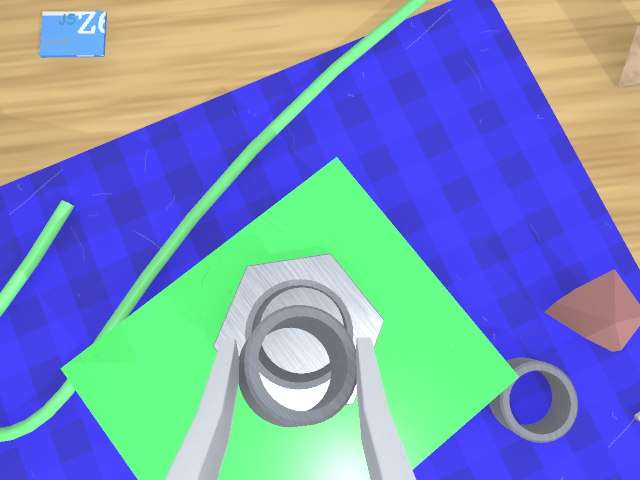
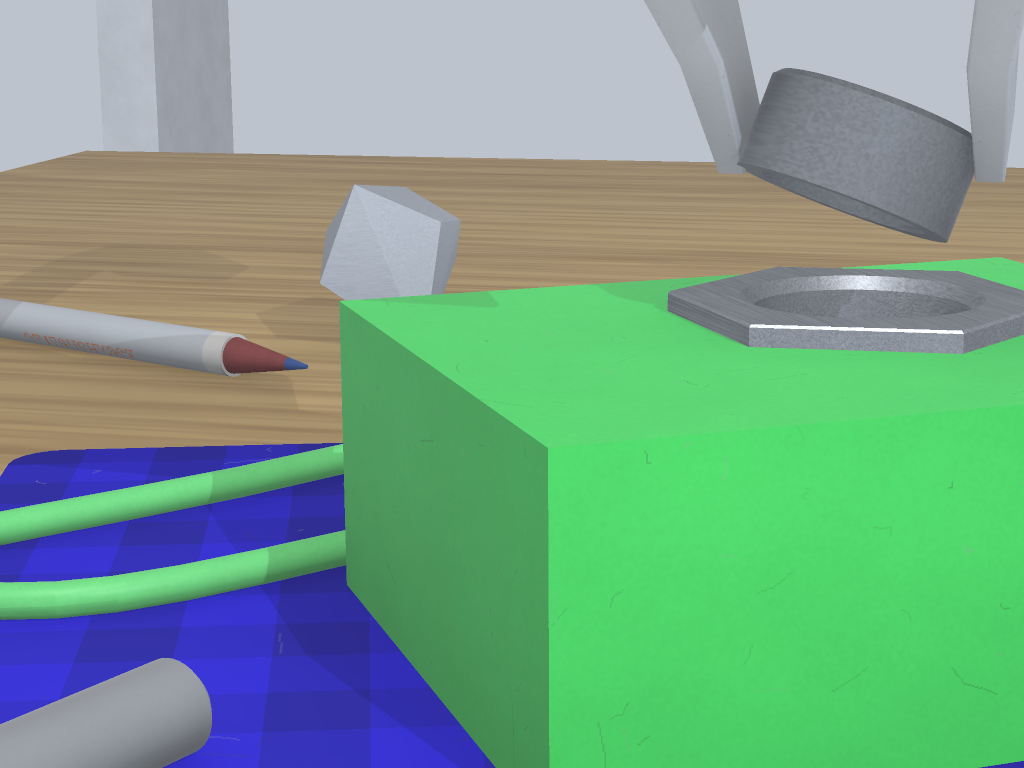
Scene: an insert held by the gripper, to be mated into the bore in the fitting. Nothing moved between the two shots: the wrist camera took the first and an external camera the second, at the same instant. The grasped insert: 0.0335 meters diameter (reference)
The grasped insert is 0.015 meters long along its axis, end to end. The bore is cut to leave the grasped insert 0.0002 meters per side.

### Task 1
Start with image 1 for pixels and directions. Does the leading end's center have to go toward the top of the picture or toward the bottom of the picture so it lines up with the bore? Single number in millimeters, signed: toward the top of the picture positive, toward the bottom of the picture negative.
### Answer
10.1
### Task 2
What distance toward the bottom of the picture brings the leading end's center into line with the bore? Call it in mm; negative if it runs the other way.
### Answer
-10.1
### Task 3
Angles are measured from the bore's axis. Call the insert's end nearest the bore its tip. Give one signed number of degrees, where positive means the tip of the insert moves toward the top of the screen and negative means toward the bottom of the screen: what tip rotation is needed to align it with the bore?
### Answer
15
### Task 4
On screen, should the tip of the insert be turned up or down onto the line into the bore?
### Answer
up
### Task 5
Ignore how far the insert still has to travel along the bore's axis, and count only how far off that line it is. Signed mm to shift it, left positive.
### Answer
-1.7 mm
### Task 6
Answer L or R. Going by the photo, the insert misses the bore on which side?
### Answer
L
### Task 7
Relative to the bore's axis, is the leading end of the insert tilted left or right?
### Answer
left
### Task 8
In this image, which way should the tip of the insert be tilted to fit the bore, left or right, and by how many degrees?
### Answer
Right, 17 degrees
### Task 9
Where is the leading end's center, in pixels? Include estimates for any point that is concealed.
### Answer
(291, 369)
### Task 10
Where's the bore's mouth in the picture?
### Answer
(299, 333)
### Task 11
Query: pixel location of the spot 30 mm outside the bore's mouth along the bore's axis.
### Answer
(294, 339)
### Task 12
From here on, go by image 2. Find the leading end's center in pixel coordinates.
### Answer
(841, 203)
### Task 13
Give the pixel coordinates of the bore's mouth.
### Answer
(861, 295)
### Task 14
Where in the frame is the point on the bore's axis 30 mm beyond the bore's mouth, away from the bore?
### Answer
(867, 102)
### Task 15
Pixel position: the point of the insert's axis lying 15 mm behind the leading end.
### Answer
(878, 109)
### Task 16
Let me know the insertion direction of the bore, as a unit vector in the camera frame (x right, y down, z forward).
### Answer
[0.01, 0.98, 0.22]
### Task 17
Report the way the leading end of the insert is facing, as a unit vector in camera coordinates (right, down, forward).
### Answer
[-0.36, 0.93, 0.06]
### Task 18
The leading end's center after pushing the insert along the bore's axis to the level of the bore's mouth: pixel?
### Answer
(838, 306)
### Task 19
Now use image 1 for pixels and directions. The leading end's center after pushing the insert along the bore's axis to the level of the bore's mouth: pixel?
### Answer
(294, 362)
